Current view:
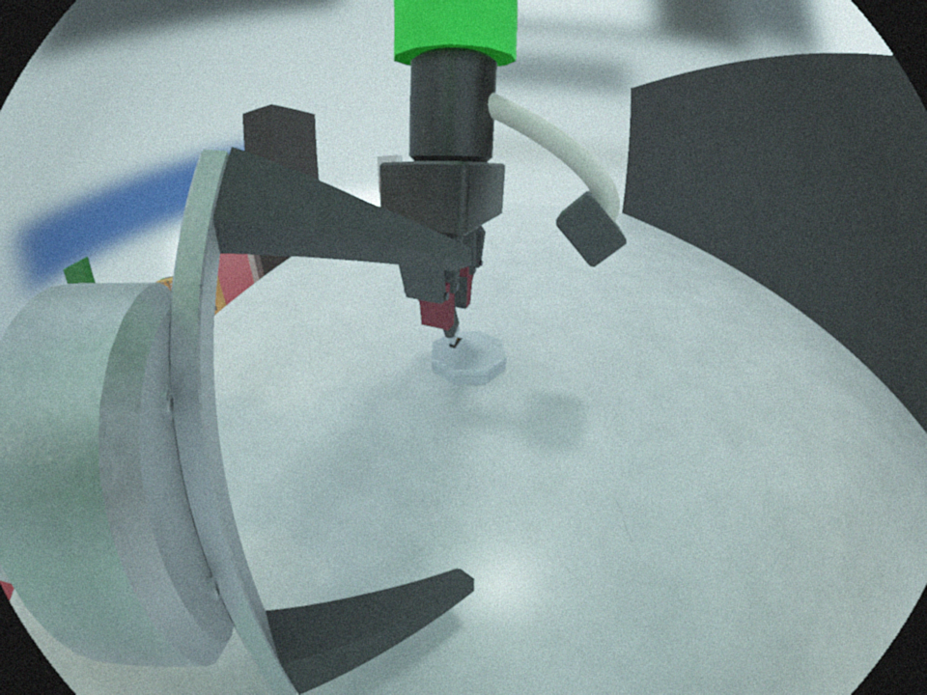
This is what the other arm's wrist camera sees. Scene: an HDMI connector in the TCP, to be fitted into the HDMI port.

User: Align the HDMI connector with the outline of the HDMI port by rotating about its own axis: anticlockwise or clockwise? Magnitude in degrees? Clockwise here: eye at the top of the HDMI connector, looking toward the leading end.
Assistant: 0 degrees
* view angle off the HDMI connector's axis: 36 degrees
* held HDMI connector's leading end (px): (454, 336)

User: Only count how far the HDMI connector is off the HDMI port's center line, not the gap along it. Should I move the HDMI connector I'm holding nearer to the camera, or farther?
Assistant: I should move it farther.

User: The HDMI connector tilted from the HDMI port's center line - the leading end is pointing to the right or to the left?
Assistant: right

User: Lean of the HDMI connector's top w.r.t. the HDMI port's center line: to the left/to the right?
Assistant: left
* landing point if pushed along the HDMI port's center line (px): (454, 346)
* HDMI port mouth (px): (455, 342)
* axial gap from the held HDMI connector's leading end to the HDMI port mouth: 8.6 mm
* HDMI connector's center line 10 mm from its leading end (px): (452, 328)

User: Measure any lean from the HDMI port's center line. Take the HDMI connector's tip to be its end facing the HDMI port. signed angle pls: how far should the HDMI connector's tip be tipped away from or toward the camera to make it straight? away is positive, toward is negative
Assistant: -24°

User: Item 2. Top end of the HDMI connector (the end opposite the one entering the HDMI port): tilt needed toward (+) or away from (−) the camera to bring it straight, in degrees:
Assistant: -24°
